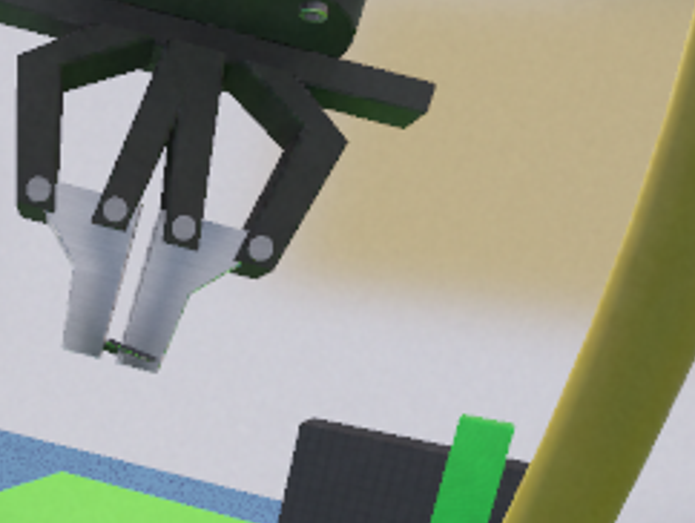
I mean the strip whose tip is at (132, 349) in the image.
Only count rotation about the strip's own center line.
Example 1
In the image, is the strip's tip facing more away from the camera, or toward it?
toward

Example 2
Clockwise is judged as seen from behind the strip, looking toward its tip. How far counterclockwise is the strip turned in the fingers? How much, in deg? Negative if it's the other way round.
+7.5

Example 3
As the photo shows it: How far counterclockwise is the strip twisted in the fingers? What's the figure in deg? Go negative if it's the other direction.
-7.5
